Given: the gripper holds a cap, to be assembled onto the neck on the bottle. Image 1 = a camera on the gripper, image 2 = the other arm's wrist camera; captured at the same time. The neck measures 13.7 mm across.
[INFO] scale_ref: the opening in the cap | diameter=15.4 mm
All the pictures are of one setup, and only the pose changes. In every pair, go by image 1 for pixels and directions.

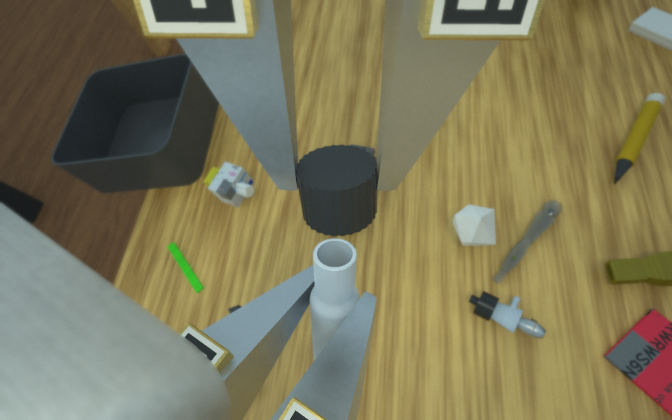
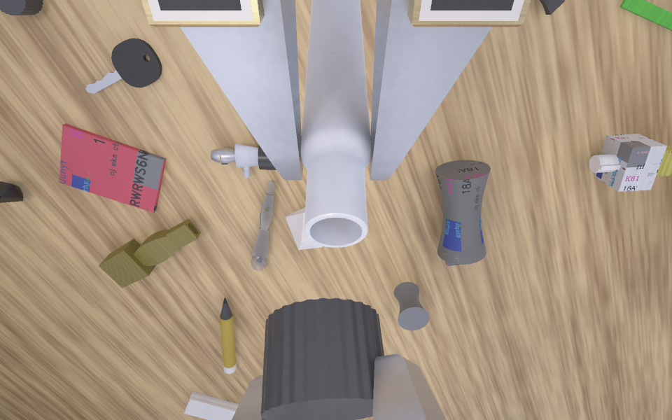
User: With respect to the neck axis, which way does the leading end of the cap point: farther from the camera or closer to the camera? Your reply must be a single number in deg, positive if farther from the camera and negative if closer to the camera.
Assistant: -0.1

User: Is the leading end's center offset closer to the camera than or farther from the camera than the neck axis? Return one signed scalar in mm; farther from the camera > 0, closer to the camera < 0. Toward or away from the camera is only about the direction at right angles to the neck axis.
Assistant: -2.4

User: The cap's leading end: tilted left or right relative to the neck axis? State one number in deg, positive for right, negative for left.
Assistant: 4.2
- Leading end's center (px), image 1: [339, 210]
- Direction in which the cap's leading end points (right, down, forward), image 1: [0.07, 0.76, 0.65]

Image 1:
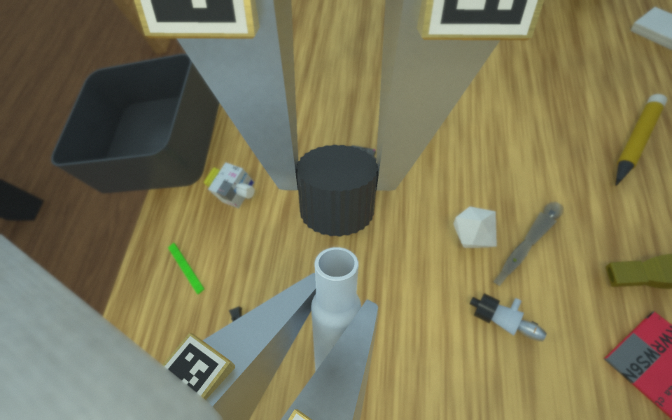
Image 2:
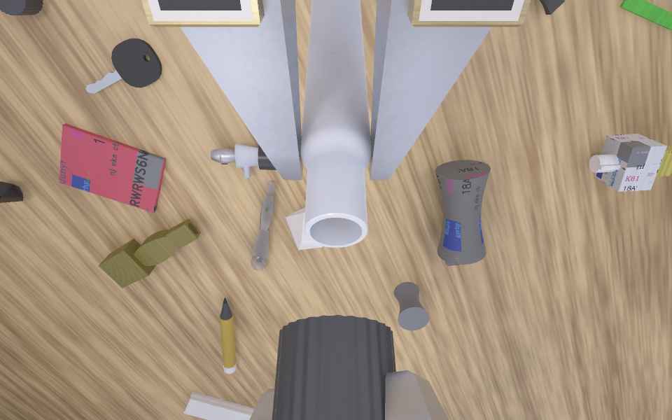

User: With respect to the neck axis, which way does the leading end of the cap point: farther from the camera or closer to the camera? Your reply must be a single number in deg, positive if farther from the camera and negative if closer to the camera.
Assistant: 0.0

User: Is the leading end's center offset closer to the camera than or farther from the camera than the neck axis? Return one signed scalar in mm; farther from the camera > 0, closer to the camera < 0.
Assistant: 0.0

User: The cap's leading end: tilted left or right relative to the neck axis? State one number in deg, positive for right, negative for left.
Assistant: 0.0
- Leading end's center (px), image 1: [336, 210]
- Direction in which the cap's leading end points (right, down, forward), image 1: [0.00, 0.75, 0.66]

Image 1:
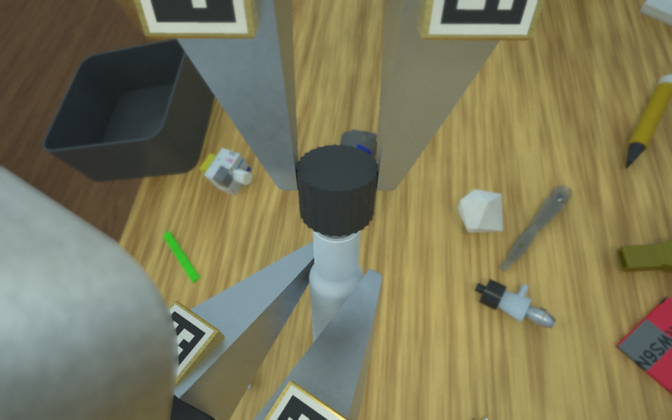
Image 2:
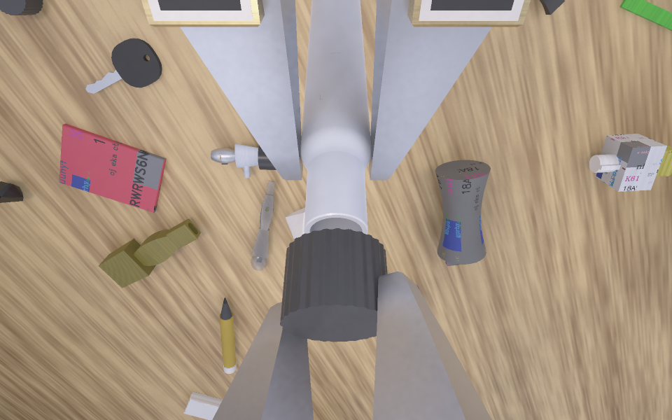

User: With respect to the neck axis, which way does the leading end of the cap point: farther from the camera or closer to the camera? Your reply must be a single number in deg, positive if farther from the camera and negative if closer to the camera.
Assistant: 0.0

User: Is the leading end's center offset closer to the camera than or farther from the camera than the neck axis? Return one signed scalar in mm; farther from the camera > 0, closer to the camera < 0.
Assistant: 0.0

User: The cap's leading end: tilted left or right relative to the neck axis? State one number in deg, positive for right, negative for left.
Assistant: -0.1
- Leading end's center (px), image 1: [336, 210]
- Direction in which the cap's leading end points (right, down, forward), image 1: [-0.01, 0.75, 0.66]
